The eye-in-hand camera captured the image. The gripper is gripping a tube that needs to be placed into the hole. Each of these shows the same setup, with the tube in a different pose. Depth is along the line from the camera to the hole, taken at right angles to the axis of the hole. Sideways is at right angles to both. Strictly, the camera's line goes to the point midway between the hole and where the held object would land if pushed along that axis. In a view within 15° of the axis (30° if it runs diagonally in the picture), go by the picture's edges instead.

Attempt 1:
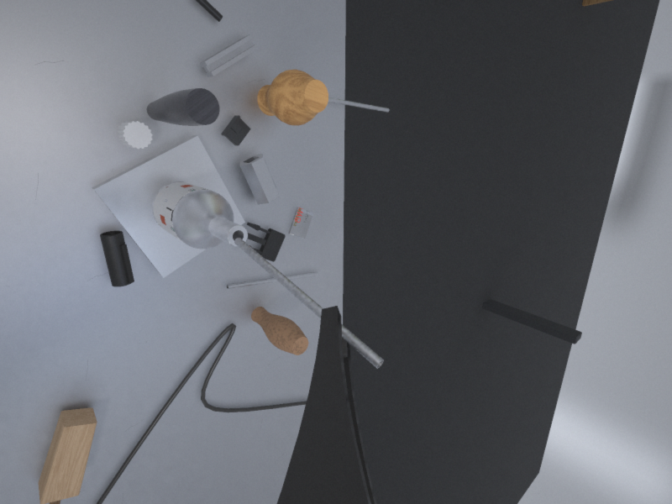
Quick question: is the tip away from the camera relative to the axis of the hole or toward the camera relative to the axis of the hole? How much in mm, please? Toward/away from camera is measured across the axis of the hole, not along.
Toward, 4 mm
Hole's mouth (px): (238, 236)
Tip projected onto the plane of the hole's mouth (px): (231, 237)
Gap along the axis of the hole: 9 mm

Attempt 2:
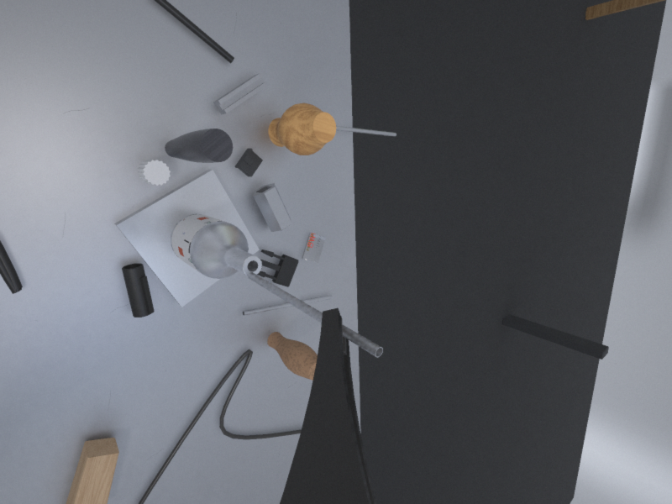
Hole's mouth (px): (252, 266)
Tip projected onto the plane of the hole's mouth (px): (251, 275)
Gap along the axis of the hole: 0 mm

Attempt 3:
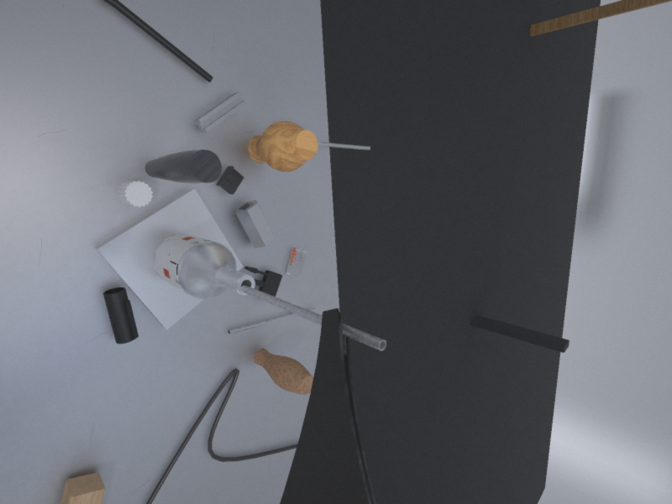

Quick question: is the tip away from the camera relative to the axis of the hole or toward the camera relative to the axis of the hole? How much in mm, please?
Toward, 1 mm
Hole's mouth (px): (246, 285)
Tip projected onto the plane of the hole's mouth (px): (243, 288)
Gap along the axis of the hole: 1 mm

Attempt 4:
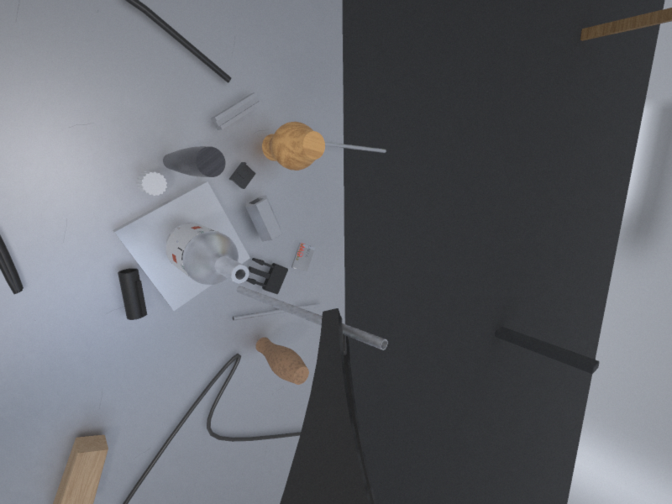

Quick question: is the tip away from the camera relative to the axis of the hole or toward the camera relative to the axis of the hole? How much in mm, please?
Toward, 6 mm
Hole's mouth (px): (240, 274)
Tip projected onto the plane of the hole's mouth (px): (226, 281)
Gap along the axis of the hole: 22 mm

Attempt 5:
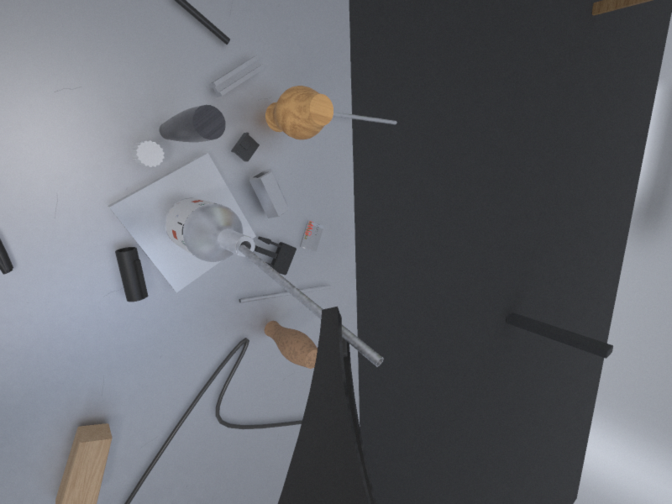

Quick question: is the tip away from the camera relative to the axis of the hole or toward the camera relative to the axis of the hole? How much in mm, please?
Toward, 4 mm
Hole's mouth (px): (245, 246)
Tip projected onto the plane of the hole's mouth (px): (238, 246)
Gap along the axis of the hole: 5 mm

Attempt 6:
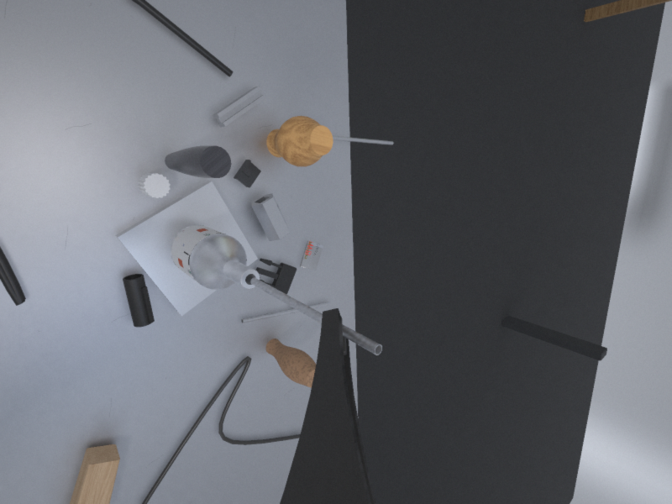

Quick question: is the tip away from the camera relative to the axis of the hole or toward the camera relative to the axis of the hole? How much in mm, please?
0 mm
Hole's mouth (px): (250, 279)
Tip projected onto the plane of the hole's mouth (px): (250, 279)
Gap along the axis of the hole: 5 mm

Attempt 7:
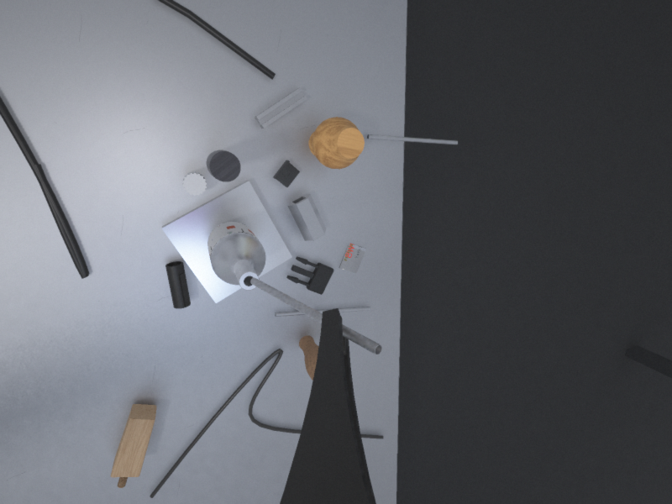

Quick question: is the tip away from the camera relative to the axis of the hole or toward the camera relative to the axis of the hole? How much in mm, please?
Toward, 4 mm
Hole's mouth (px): (249, 281)
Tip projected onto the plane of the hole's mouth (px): (250, 275)
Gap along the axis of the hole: 13 mm

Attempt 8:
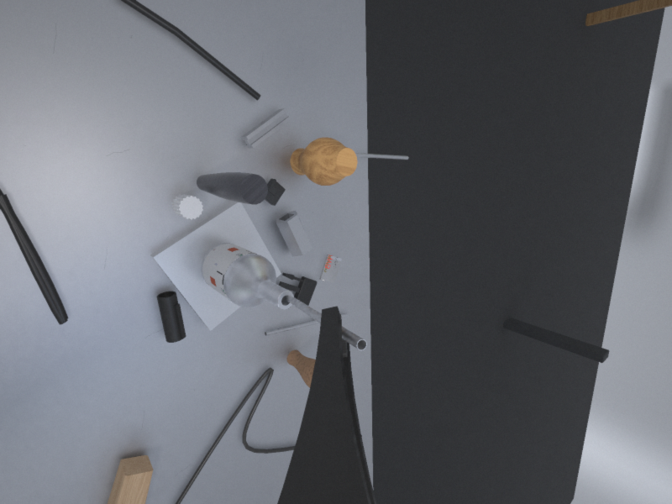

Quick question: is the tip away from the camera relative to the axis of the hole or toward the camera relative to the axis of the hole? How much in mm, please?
Away, 1 mm
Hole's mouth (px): (286, 300)
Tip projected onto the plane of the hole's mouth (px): (289, 298)
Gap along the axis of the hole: 1 mm
